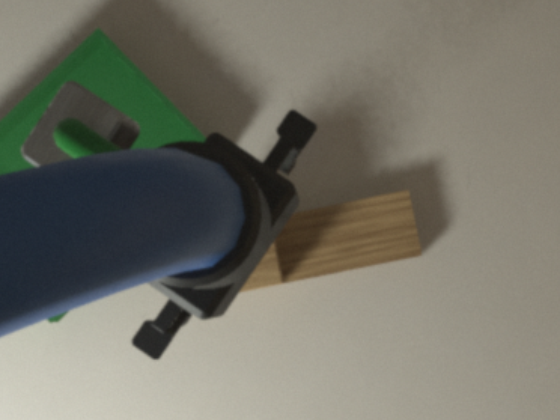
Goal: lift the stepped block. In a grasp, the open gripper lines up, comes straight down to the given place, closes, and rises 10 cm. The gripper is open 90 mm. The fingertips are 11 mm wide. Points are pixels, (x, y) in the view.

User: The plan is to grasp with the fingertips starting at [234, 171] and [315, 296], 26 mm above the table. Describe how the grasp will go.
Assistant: A finger catches its edge, and pushes it aside.
